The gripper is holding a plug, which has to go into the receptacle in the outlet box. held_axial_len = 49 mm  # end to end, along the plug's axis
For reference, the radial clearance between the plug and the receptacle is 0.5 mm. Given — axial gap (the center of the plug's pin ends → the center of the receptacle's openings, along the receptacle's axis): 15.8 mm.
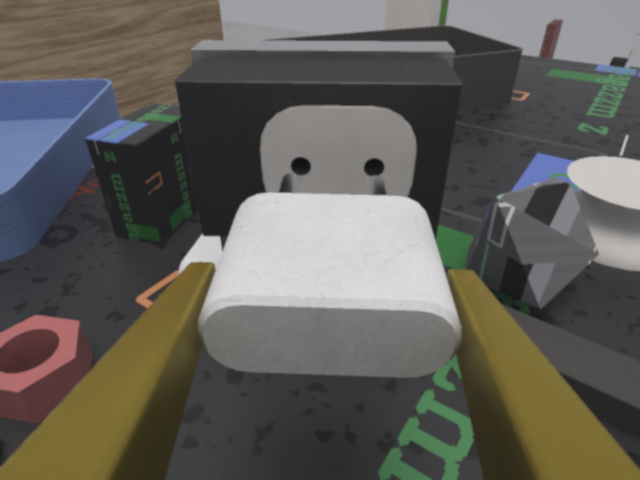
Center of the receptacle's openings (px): (337, 166)
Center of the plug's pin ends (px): (333, 182)
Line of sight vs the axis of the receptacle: 26°
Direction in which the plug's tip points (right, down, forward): [0.04, -0.56, 0.82]
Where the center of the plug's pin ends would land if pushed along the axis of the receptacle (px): (334, 152)
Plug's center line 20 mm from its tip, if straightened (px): (330, 231)
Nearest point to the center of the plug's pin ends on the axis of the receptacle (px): (336, 197)
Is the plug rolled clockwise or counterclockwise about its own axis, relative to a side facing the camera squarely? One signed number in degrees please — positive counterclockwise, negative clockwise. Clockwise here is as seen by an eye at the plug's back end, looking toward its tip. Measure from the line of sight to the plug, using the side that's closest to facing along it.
0
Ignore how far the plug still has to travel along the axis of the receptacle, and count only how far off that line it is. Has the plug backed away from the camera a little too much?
No
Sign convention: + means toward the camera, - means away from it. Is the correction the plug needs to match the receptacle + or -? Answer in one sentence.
The correction is -.
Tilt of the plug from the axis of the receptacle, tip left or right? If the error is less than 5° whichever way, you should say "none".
none
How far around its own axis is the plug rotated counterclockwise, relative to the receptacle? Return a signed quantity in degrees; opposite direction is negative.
-1
